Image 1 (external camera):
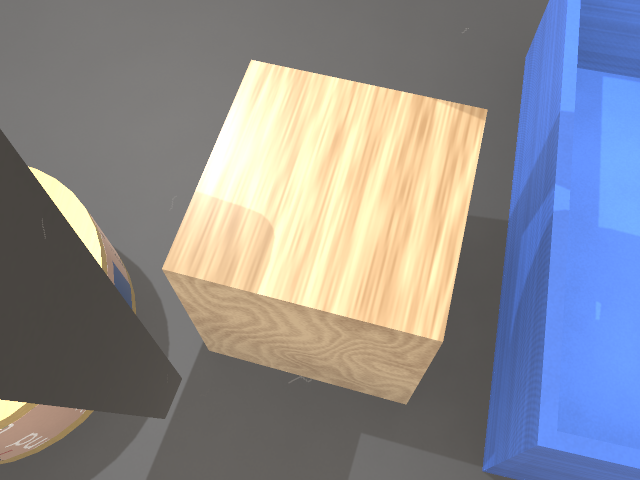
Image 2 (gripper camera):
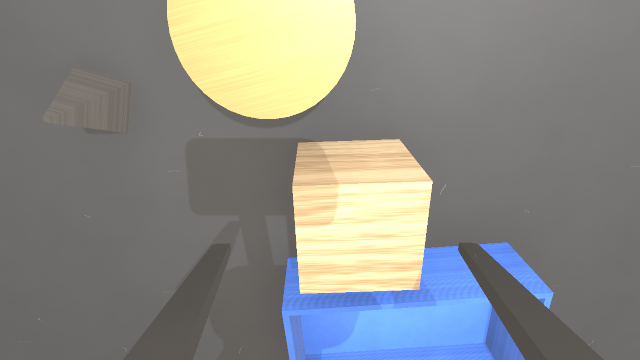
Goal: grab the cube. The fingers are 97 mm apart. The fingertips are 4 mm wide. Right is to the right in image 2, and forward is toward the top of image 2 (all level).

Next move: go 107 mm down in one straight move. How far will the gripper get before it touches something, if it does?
About 86 mm
